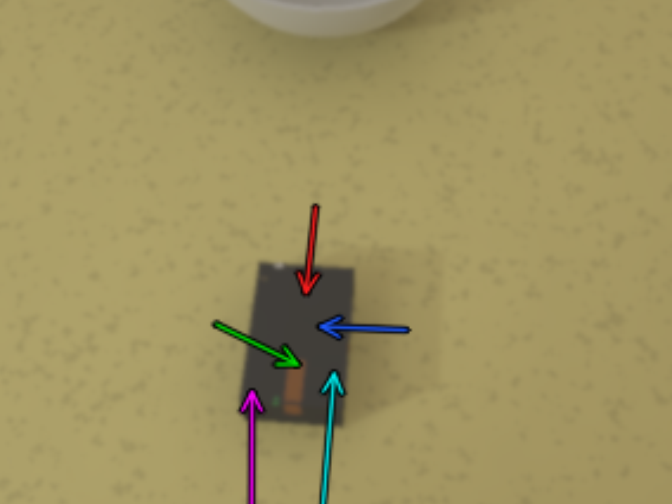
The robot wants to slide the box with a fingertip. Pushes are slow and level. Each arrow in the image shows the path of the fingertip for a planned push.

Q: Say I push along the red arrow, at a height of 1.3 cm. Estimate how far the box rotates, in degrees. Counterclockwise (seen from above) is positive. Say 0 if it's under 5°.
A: 0
